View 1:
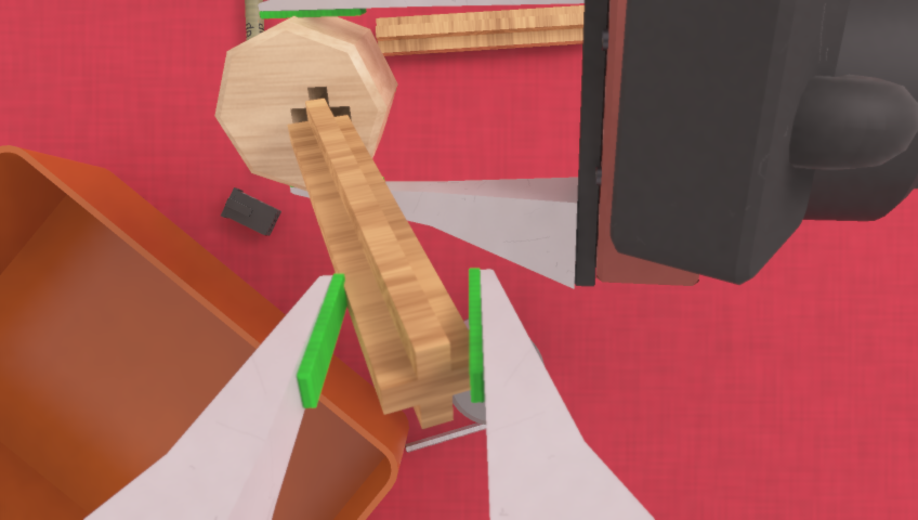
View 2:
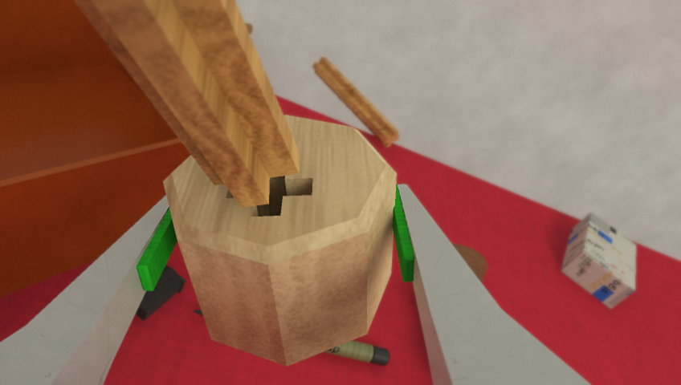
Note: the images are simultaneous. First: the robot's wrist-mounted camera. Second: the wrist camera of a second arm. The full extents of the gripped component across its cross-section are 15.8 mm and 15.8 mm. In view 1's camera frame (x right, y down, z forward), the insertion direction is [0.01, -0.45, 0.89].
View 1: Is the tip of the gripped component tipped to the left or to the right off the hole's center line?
left

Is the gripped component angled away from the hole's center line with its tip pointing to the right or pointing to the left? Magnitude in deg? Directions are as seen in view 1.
left, 20.4°

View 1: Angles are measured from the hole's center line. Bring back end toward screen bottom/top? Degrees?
Toward screen top, 7.3°

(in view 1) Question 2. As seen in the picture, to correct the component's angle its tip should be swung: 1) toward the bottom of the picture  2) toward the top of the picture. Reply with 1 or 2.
1

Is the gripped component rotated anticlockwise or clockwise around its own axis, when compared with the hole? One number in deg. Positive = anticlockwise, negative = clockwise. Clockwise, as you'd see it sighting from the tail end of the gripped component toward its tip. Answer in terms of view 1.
0.0

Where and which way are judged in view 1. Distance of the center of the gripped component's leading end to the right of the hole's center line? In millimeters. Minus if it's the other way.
0.2

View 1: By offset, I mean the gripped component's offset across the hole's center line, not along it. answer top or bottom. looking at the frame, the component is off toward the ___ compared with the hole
bottom
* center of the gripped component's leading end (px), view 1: [319, 128]
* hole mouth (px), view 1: [321, 116]
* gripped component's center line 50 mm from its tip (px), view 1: [360, 221]
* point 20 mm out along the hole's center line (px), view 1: [304, 138]
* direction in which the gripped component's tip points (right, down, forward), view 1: [-0.34, -0.53, 0.78]
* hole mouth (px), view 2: [270, 187]
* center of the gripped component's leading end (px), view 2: [256, 168]
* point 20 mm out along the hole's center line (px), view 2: [255, 92]
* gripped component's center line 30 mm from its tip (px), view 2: [184, 43]
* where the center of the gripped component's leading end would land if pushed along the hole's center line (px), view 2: [260, 188]
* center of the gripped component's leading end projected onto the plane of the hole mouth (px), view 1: [322, 123]

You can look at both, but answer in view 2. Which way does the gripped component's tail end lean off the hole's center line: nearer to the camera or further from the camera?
nearer

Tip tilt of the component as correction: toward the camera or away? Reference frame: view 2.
As correction, the tip should be tilted 18.2° toward the camera.
